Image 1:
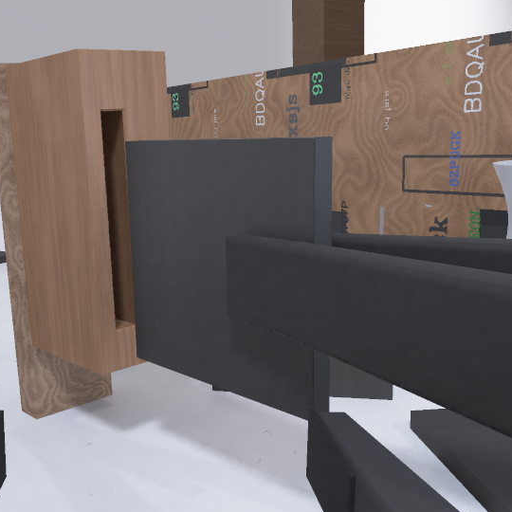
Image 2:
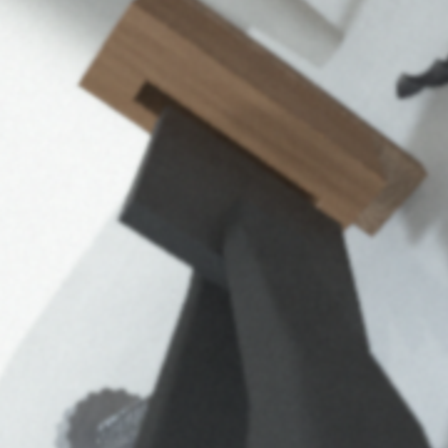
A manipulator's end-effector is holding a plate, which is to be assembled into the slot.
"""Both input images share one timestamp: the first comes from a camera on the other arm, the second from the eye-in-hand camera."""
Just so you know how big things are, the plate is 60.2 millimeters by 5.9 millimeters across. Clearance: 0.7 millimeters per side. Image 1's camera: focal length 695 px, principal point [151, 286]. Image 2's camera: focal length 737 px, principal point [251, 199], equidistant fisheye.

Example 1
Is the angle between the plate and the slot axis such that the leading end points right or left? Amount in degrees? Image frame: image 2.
1 deg left
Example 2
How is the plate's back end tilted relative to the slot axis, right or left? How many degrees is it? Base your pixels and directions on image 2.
1 deg right
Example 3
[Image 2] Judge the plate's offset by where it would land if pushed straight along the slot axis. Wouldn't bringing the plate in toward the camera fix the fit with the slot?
Yes
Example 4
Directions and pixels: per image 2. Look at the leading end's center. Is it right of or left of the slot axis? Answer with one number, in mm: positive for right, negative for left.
7
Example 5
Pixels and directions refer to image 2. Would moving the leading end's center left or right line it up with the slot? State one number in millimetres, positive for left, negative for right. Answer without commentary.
7
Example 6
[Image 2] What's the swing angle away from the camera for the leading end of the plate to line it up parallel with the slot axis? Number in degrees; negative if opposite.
-1
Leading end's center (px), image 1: [139, 251]
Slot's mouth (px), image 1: [120, 222]
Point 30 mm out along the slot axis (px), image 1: [189, 230]
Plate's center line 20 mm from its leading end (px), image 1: [187, 260]
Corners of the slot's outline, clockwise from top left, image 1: [101, 111], [123, 110], [137, 325], [117, 330]
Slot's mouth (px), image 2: [228, 151]
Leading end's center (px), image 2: [251, 173]
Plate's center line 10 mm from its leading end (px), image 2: [251, 188]
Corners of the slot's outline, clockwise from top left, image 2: [146, 80], [321, 201], [306, 218], [132, 100]
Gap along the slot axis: 7 mm
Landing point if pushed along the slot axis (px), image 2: [252, 164]
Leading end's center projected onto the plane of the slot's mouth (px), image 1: [124, 249]
